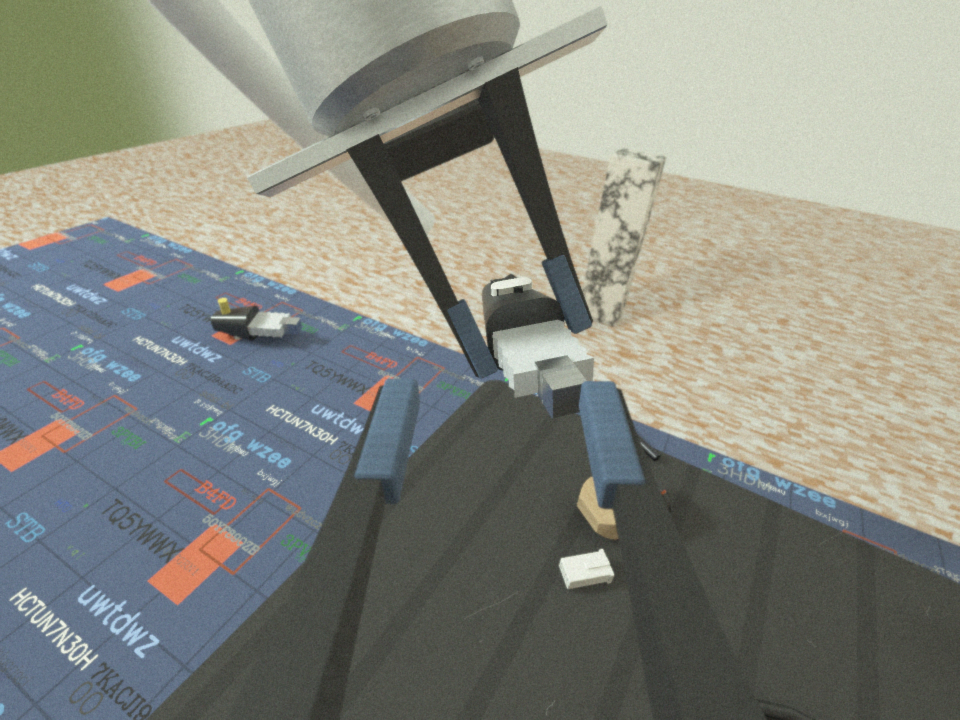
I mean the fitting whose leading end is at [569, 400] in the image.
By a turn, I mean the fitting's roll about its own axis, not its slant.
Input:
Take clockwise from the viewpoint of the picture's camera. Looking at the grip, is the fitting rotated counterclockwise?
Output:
no
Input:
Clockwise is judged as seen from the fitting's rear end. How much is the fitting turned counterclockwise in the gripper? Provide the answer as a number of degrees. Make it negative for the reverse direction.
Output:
+17
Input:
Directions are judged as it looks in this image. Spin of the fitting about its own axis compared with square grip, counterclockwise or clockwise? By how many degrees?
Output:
clockwise, 17 degrees
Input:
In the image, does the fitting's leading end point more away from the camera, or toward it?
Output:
toward
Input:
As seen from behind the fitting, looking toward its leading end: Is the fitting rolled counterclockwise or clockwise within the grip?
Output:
counterclockwise
